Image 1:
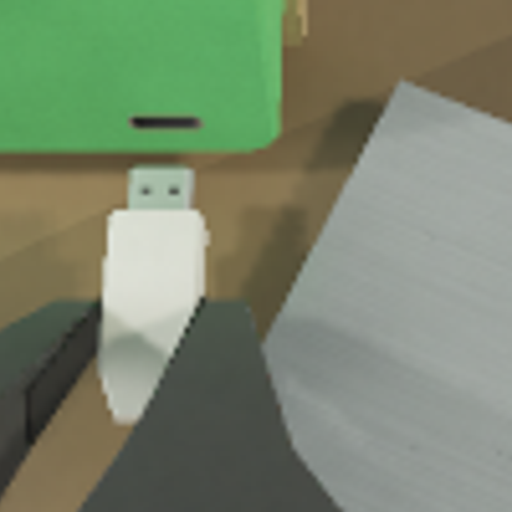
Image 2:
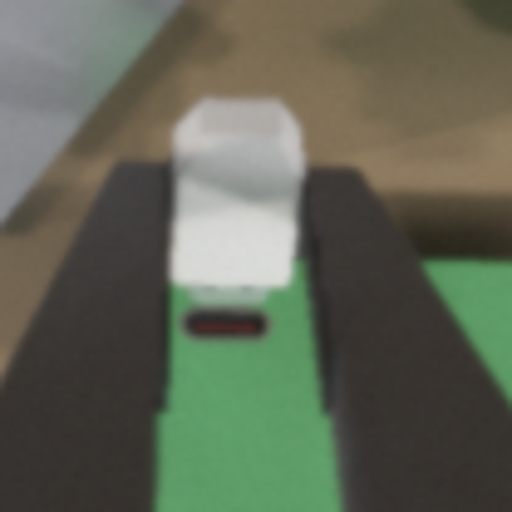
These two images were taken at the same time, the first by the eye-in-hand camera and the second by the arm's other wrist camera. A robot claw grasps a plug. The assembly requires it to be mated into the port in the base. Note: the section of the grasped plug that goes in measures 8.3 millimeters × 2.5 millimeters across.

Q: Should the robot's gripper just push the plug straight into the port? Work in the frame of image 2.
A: Yes. It's lined up and straight, so slide it straight in.

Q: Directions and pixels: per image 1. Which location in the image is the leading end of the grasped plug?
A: [162, 170]

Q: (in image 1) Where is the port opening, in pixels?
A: [165, 122]

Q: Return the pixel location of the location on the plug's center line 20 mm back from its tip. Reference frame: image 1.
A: [152, 315]

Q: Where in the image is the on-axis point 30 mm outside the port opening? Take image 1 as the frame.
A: [151, 338]

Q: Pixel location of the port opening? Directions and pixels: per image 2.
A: [225, 324]

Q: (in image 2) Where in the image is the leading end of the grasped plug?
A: [227, 292]

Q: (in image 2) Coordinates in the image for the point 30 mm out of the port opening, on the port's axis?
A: [236, 177]

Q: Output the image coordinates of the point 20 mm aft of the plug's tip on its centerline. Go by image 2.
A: [235, 193]

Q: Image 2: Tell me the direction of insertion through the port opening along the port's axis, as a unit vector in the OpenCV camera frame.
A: [-0.02, 0.59, 0.81]

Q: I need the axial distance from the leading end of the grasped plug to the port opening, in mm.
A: 7.0 mm

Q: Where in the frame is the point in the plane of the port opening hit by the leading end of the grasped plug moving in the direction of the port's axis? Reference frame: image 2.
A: [225, 323]

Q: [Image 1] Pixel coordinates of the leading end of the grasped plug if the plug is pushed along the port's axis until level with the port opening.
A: [165, 123]
